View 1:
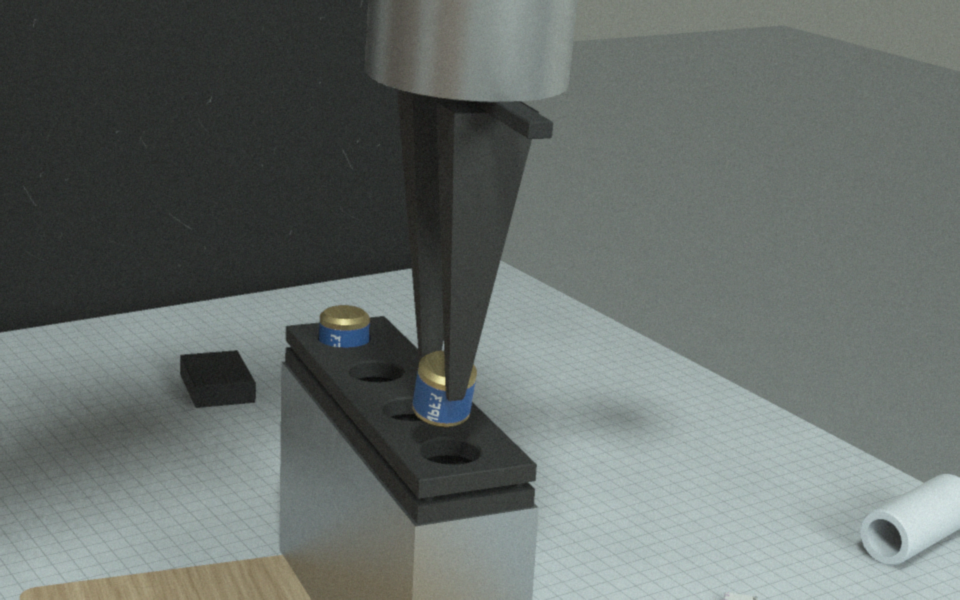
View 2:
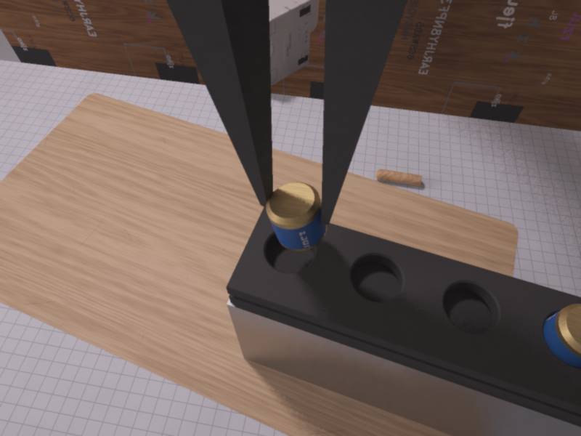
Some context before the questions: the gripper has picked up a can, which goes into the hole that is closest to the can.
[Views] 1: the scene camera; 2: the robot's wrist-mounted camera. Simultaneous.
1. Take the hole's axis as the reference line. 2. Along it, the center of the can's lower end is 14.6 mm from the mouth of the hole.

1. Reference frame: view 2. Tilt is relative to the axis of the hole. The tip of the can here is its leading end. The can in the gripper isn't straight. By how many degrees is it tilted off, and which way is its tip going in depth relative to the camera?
3°, tip toward the camera

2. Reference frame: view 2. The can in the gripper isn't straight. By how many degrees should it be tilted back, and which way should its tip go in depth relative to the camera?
3°, tip away from the camera

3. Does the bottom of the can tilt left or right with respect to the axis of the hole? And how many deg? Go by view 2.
Right, 13°

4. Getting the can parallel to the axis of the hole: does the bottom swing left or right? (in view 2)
Left

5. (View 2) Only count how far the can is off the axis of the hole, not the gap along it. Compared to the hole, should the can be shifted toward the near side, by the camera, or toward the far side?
Toward the near side, 1.2 mm.

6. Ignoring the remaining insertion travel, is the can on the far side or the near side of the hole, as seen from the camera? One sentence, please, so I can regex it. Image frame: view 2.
It is on the far side.
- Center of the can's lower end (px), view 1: (440, 412)
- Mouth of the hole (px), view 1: (450, 450)
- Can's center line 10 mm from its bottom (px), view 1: (443, 392)
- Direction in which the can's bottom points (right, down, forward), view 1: [-0.15, 0.84, 0.52]
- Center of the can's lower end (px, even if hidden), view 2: (302, 232)
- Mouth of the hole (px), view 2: (289, 249)
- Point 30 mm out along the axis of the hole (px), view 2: (290, 215)
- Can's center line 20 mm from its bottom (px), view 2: (293, 205)
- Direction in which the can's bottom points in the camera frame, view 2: [0.21, 0.59, 0.78]
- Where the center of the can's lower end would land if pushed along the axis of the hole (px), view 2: (301, 247)
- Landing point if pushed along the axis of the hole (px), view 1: (438, 446)
